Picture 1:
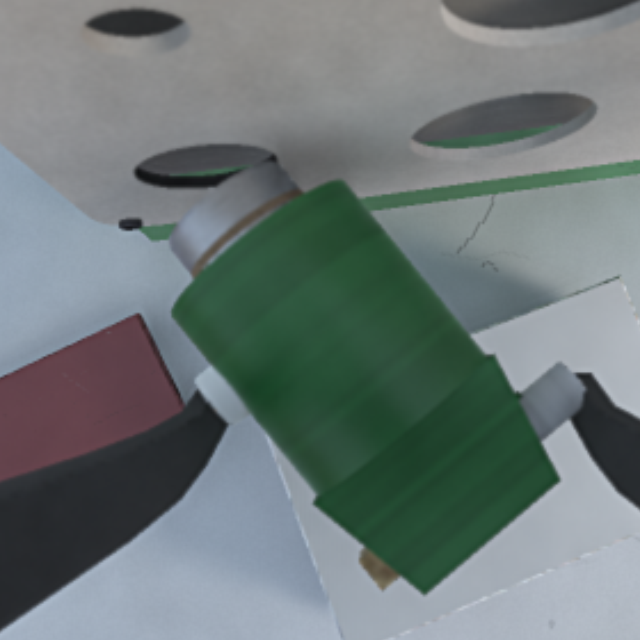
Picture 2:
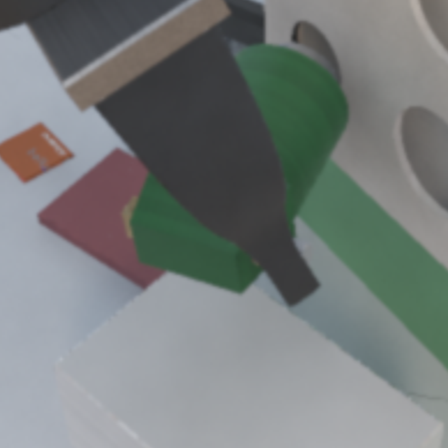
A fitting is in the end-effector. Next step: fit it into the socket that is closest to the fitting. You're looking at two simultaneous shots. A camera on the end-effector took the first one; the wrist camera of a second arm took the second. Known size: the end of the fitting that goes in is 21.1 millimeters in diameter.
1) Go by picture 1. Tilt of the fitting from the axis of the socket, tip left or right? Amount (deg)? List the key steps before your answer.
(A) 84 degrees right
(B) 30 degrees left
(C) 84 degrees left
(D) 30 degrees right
Tip at [223, 203]
50 mm back along its center line: [429, 457]
If it were straight, that would be at [270, 532]
The difference has a component of 167.9 px right
At about 6.69 px/mm, that's 167.9 / 6.69 = 25.1 mm
Its rear end leans asin(25.1 / 50) = 30° that way, so its tip points left
=> B
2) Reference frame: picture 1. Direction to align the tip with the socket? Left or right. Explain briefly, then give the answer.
Tip at [223, 203], socket at [207, 167]
Gap along the axis ≈ 5.6 mm
Pushed straight in, it lands at [218, 168]
Its miss has a component of 11.1 px right
Scale that way ≈ 6.71 px/mm
Offset = 11.1 / 6.71 = 1.7 mm
=> Left
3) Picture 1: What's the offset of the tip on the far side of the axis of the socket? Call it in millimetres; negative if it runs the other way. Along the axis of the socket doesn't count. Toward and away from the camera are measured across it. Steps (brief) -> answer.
Picture 1: tip at [223, 203], socket at [207, 167]
Picture 2: tip at [301, 74], socket at [315, 59]
Let g be the gap along the axis, d the offset away from picture 1's camera, and s the offset to the right in picture 1
s ≈ 1.6 mm
In picture 1 it looks 5.6 mm out along the axis: 0.95 g + 0.3 d = 5.6
In picture 2 it looks 1.8 mm across the axis (down is positive): 0.6 d + 0.8 s = 1.8
Solving: g = 5.6 mm, d = 0.9 mm
=> 0.9
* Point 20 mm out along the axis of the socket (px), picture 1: [225, 296]
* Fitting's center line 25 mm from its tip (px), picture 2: [260, 139]
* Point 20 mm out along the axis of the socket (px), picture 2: [251, 90]
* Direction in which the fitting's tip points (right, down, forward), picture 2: [0.40, -0.63, 0.66]
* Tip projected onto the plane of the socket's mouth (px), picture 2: [319, 65]
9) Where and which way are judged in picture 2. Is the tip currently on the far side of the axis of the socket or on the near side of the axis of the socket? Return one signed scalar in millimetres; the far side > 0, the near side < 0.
-0.3
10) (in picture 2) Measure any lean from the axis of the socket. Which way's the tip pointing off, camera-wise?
Away from the camera.
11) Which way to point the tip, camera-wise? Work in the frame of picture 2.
Toward the camera.
